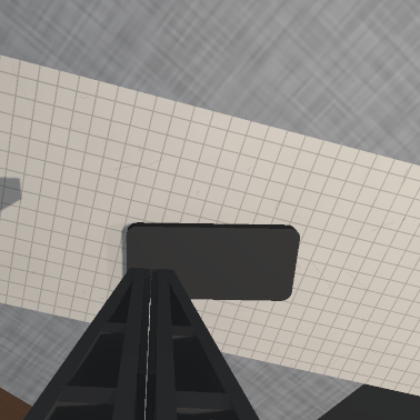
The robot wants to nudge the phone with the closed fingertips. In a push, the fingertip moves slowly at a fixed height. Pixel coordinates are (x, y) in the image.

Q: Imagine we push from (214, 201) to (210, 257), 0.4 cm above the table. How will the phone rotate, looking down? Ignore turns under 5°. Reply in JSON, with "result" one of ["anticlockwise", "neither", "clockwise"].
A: {"result": "neither"}
